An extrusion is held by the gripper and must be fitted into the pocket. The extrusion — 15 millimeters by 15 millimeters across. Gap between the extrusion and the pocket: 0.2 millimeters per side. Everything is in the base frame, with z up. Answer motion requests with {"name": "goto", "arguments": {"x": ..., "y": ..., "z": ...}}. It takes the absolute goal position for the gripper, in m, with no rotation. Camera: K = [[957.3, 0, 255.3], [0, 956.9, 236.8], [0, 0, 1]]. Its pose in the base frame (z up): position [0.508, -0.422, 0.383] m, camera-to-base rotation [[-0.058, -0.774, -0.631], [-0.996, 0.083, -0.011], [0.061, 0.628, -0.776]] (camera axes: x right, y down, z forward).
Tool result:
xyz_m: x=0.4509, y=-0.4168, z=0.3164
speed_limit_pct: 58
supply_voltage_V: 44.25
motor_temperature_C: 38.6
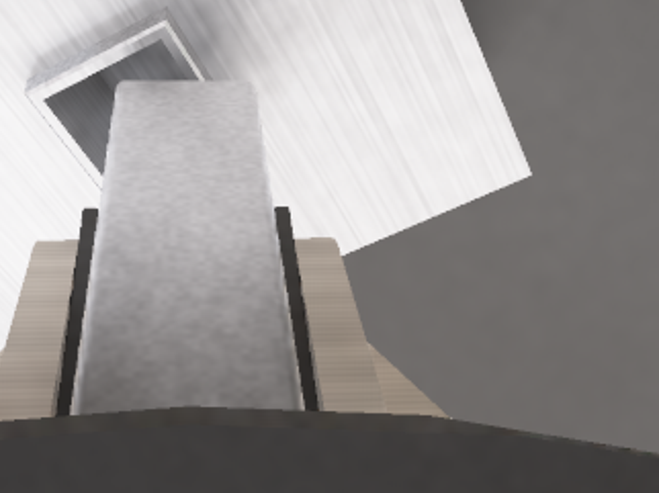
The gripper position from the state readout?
x=0.4509, y=-0.4168, z=0.3164
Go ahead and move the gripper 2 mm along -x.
{"name": "goto", "arguments": {"x": 0.4489, "y": -0.4168, "z": 0.3164}}
